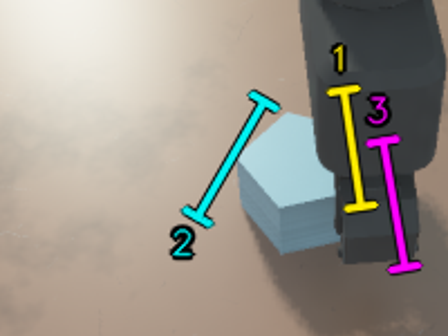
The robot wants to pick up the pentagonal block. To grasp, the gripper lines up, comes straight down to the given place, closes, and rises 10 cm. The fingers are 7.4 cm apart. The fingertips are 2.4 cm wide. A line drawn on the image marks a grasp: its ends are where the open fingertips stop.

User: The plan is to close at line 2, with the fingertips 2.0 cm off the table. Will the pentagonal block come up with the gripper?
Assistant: No
